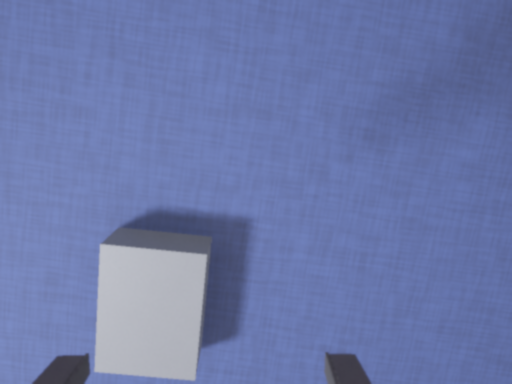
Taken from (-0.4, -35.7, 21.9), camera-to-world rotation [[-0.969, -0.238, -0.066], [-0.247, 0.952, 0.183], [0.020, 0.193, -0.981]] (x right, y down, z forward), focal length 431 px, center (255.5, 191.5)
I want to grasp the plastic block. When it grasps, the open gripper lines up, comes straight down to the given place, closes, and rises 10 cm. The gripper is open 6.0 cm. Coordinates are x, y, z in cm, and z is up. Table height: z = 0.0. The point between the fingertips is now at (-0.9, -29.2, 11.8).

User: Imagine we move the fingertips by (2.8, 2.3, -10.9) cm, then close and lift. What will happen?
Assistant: It's held firmly, and lifts cleanly.
